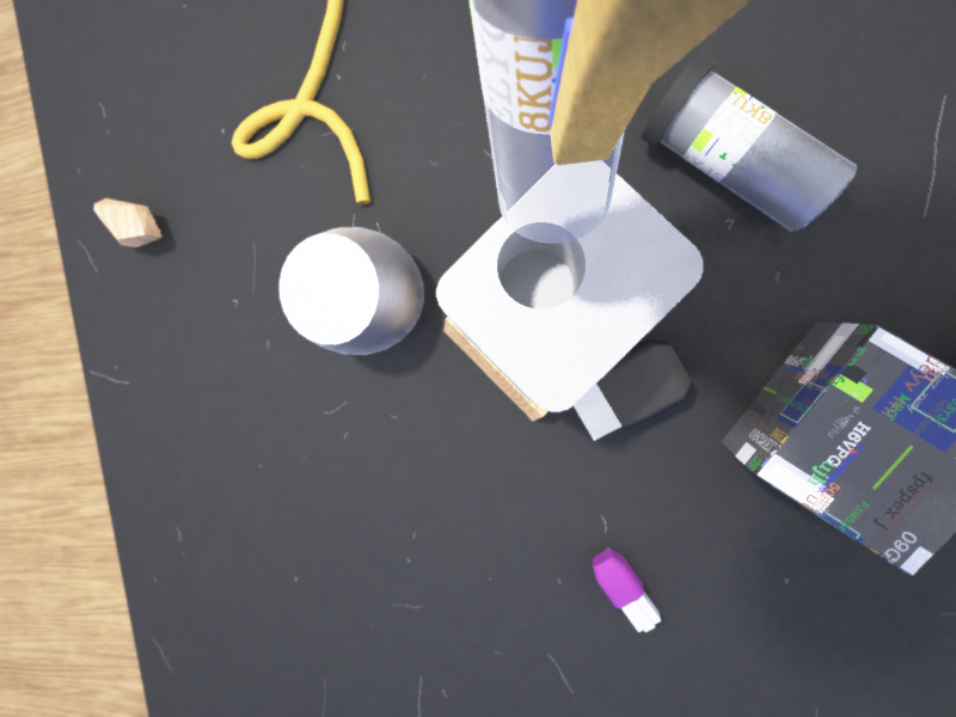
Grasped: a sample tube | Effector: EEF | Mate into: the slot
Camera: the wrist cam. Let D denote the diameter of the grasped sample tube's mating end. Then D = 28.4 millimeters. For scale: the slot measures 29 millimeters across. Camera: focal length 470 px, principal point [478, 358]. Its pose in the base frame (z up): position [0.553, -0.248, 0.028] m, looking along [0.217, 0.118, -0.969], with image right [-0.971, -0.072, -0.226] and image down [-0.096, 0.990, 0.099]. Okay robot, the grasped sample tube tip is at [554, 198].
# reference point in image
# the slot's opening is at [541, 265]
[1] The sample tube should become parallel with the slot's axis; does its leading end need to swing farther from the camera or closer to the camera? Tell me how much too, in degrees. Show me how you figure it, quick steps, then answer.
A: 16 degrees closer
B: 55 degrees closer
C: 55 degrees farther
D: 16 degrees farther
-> Leading end at [554, 198]
30 mm back along its center line: [556, 97]
If it were straight, that would be at [568, 137]
The difference has a component of 40.3 px farther from the camera
At about 4.97 px/mm, that's 40.3 / 4.97 = 8.1 mm
Its back end leans asin(8.1 / 30) = 16° that way, so its leading end points closer to the camera
Answer: D
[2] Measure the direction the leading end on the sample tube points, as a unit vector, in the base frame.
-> [0.03, 0.45, -0.89]
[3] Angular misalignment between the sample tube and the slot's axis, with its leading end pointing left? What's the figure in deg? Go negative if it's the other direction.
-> -8
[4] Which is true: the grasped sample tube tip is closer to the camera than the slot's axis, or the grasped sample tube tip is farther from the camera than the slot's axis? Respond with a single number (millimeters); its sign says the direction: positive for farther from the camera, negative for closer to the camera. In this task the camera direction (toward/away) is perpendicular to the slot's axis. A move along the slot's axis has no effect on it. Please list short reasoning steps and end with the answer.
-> Leading end at [554, 198], slot at [541, 265]
Gap along the axis ≈ 33.7 mm
Pushed straight in, it lands at [544, 239]
Its miss has a component of 25.8 px farther from the camera
Scale that way ≈ 3.01 px/mm
Offset = 25.8 / 3.01 = 8.6 mm
Answer: 8.6
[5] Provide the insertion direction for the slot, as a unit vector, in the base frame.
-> [0.14, 0.17, -0.97]
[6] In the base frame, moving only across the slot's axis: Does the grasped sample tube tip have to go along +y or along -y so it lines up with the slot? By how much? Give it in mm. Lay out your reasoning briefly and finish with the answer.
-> Move right ≈ 0.9 mm, along [-0.98, 0.16, -0.12]
Move farther from the camera ≈ -8.6 mm, along [-0.13, -0.97, -0.19]
y: 0.9 × 0.16 + -8.6 × -0.97 = 8.5 mm
Answer: 8.5 mm +y
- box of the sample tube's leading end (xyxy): [505, 159, 605, 240]
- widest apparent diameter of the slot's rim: 89 px
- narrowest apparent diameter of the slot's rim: 86 px
